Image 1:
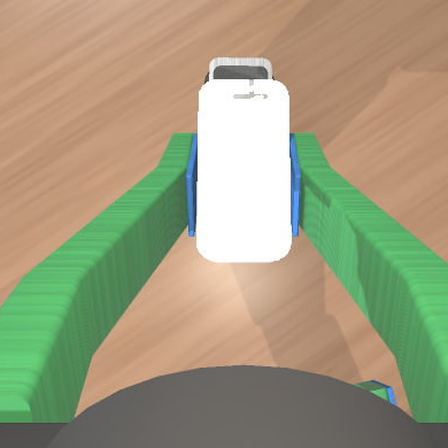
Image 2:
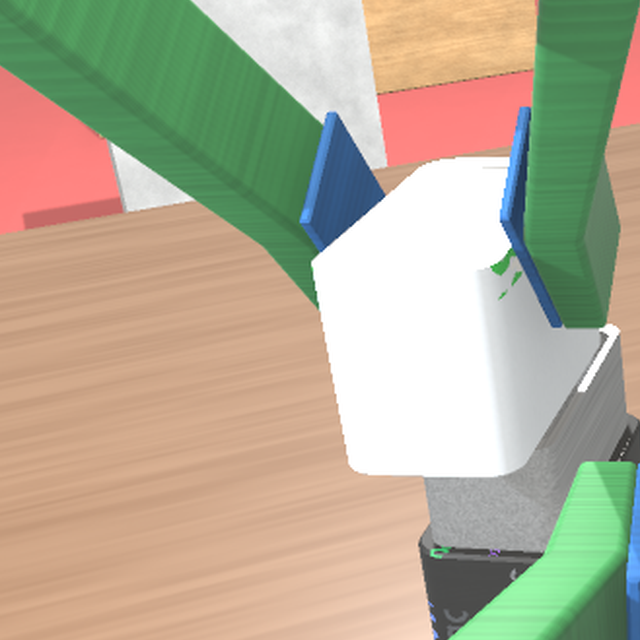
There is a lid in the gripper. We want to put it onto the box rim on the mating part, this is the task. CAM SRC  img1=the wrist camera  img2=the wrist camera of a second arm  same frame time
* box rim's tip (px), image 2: (524,381)
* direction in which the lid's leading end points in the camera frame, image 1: [-0.01, 0.21, 0.98]
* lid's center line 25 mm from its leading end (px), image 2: (460,241)
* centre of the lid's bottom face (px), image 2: (483,399)
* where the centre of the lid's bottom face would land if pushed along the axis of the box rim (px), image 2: (489,442)
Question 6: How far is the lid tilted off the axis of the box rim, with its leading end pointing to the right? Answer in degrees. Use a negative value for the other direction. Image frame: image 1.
1
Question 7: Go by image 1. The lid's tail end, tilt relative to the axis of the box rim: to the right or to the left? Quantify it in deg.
left, 1°
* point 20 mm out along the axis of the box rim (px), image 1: (241,109)
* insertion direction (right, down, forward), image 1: [-0.03, 0.18, 0.98]
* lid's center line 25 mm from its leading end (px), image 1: (243,170)
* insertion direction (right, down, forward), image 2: [0.05, 0.87, 0.49]
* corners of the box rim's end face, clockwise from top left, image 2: (503,321), (623,324), (549,451), (410,445)
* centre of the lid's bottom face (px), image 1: (242,183)
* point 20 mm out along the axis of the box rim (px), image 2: (510,267)
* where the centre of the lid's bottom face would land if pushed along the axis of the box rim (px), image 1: (242,185)
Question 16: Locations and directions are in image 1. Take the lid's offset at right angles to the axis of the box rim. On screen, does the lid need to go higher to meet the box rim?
Yes
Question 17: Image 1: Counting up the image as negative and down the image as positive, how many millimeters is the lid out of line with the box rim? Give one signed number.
+22 mm
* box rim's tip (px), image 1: (240,123)
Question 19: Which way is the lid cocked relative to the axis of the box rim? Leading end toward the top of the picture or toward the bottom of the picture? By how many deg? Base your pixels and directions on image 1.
down, 2°
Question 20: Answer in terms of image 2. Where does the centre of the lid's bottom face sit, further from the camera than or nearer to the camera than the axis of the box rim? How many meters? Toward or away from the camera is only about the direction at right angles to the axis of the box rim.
nearer, 0.021 m
